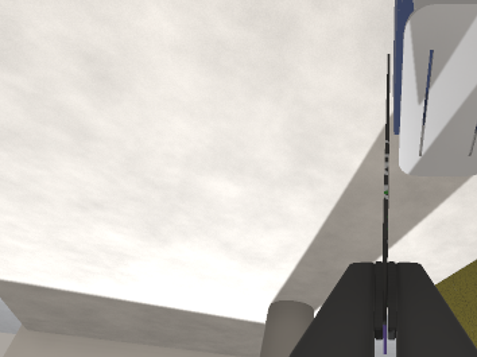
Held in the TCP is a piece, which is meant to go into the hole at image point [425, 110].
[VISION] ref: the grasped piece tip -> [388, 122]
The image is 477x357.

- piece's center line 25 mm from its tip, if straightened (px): [388, 167]
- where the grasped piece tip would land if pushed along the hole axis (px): [388, 103]
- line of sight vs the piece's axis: 31 degrees
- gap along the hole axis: 11.8 mm
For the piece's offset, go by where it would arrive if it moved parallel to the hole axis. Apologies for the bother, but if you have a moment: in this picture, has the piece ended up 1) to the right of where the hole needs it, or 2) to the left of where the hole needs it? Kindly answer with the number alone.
2
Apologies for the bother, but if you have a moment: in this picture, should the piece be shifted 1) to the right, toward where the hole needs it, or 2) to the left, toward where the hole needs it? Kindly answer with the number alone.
1
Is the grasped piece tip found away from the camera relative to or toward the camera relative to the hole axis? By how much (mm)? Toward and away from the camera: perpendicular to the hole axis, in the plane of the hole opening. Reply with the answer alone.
5.1 mm toward
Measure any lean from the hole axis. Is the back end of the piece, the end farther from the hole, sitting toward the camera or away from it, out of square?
Toward the camera
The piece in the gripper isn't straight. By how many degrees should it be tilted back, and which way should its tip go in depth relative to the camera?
9°, tip toward the camera
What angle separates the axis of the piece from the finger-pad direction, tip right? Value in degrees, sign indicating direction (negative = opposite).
+1
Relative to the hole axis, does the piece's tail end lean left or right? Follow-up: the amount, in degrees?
0 degrees
